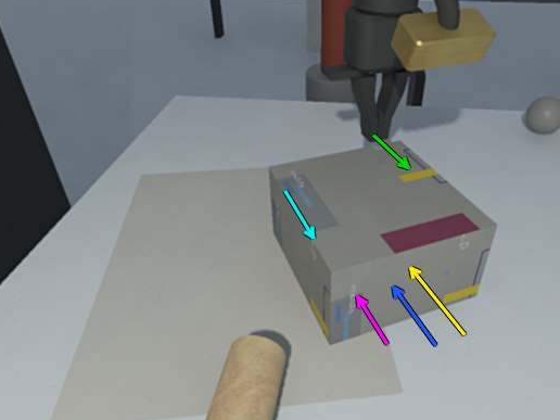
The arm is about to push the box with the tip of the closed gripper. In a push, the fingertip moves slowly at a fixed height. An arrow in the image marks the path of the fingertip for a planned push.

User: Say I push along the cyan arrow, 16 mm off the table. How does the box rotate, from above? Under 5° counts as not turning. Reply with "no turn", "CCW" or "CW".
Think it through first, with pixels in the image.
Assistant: The push goes from [285, 191] to [313, 237].
In the image, it goes mostly down.
The center of mass is at [369, 229]. Projected to the push's height, it's at [367, 247].
The push's line passes left of the center of mass.
Pushing down, left of the center of mass, turns it counterclockwise.
Answer: CCW
